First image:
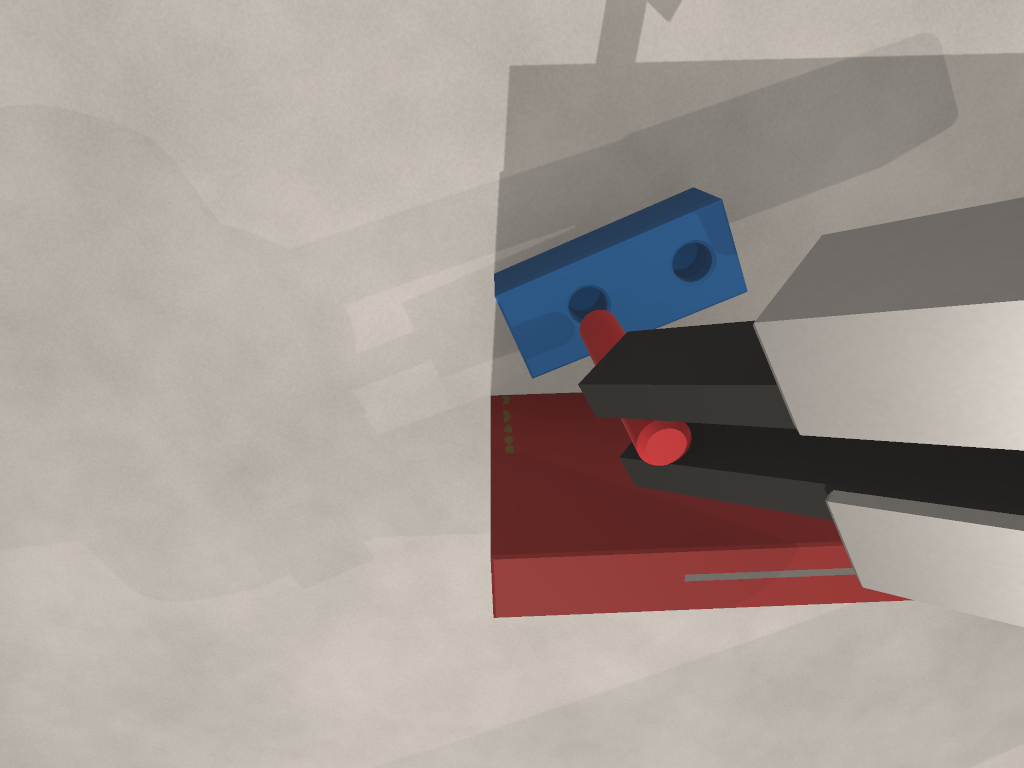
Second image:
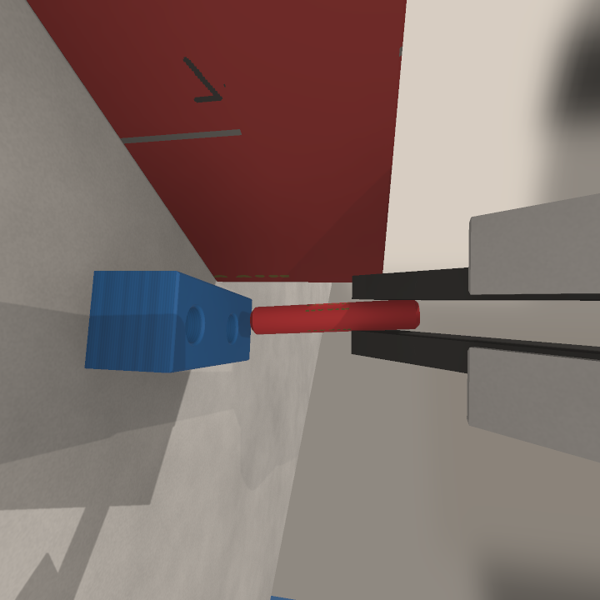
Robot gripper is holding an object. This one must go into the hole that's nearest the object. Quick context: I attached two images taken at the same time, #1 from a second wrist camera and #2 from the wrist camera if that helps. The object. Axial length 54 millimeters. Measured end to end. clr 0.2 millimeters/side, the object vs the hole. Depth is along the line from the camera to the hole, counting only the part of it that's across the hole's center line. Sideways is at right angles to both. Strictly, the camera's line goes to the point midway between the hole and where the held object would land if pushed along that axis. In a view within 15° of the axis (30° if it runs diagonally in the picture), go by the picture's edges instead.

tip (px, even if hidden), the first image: [597, 326]

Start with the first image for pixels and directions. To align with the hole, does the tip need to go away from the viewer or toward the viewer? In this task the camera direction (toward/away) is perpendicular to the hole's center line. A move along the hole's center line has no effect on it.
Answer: toward

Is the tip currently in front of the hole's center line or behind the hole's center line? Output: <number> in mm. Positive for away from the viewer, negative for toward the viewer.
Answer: 2.9
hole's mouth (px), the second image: [232, 328]
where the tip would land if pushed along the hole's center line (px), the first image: [592, 316]
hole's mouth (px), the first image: [588, 306]
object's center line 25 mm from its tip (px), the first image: [622, 370]

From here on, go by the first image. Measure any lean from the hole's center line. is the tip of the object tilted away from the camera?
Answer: no

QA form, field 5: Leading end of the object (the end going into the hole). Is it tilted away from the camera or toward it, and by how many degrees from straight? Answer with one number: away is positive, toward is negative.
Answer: -4°
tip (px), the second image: [253, 320]
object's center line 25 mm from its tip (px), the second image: [325, 317]
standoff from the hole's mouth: 7.4 mm
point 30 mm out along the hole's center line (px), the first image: [609, 350]
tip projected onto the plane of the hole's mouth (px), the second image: [233, 320]
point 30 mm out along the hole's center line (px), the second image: [318, 331]
